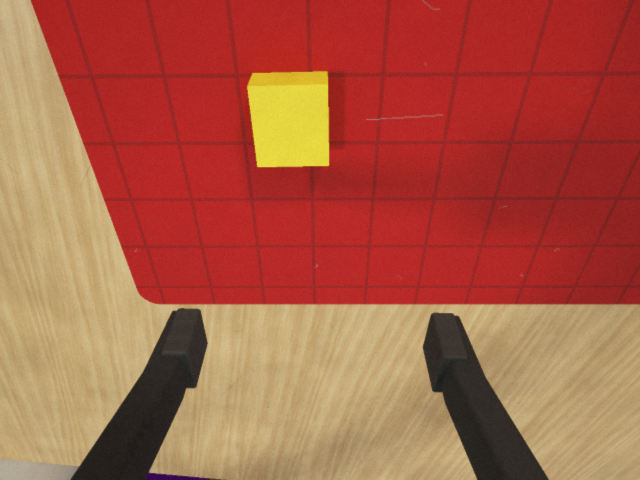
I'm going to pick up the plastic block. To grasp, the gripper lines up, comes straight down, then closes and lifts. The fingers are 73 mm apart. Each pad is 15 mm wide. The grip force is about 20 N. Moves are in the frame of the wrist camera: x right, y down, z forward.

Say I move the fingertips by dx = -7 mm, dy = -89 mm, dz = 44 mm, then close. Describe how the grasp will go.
It's held firmly, and lifts cleanly.
